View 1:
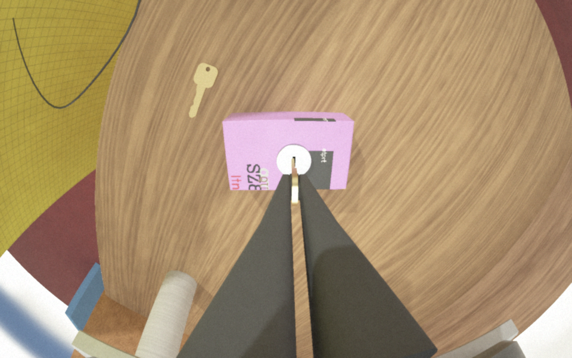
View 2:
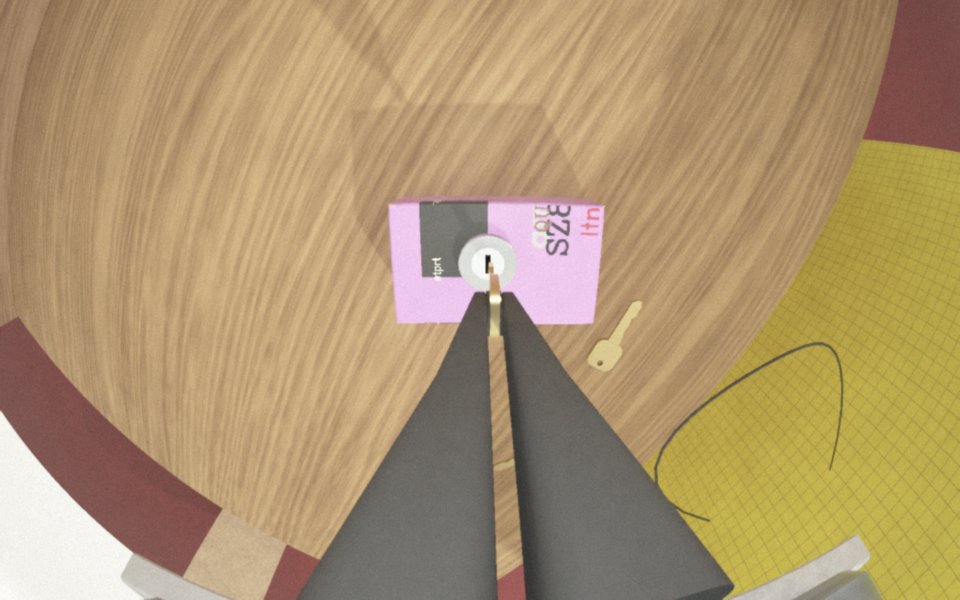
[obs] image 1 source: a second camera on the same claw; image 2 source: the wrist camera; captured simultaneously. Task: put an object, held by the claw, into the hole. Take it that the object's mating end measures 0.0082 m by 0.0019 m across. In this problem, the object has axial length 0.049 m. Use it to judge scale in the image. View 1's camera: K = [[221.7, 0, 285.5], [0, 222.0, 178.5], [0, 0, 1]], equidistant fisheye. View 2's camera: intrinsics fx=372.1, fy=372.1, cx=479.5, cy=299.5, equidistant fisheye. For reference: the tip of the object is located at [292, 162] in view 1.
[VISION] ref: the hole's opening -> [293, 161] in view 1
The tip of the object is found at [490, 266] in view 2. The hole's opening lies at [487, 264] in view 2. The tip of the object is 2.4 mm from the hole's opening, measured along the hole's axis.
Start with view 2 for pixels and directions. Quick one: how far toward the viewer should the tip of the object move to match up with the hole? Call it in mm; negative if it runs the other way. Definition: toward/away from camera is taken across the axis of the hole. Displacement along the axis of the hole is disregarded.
1

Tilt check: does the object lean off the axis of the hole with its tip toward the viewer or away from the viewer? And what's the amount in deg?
3 degrees toward

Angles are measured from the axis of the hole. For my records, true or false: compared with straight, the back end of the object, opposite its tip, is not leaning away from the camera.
False
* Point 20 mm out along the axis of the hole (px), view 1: [295, 173]
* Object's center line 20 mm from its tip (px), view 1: [293, 173]
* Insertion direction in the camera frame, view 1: [-0.02, -0.47, 0.88]
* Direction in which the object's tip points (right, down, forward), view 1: [0.00, -0.41, 0.91]
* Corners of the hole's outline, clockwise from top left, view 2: [485, 254], [490, 254], [490, 273], [485, 273]
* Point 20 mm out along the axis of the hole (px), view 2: [488, 278]
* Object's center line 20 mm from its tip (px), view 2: [492, 284]
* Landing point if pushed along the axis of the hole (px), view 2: [490, 265]
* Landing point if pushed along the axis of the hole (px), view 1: [292, 161]

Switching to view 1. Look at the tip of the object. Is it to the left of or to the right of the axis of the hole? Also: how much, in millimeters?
1 mm left

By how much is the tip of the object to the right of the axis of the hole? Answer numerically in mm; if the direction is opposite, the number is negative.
-1
